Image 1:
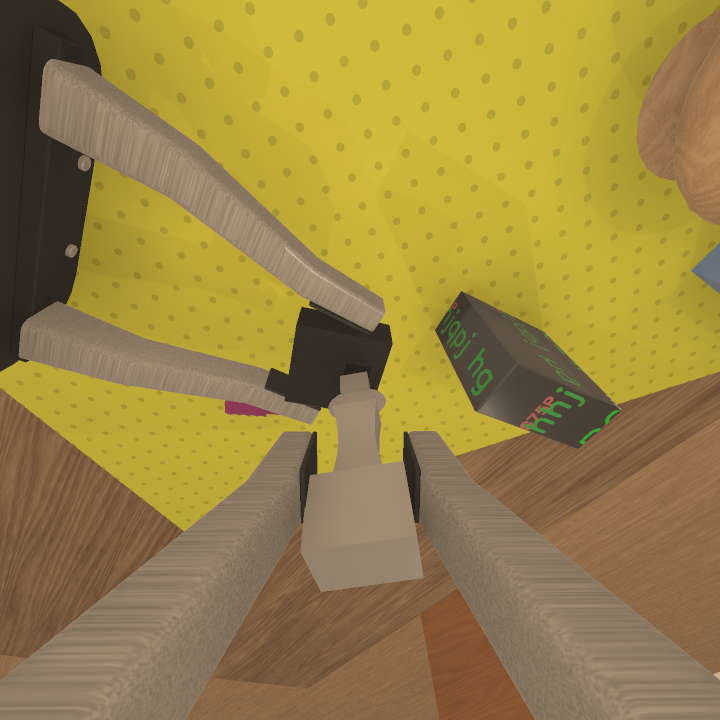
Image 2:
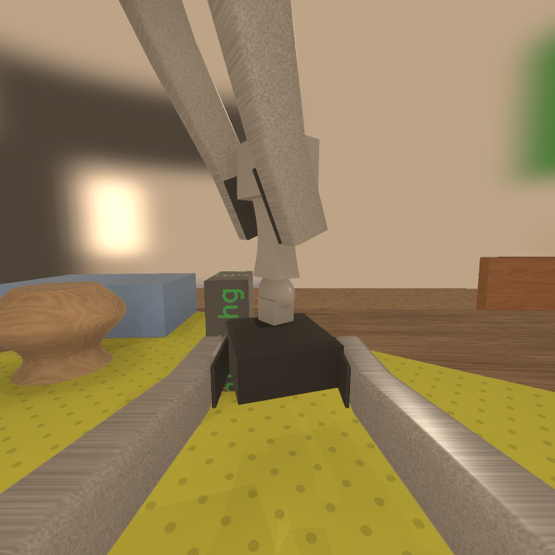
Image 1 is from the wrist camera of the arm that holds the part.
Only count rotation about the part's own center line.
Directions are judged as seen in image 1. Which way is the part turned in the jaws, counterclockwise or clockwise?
counterclockwise
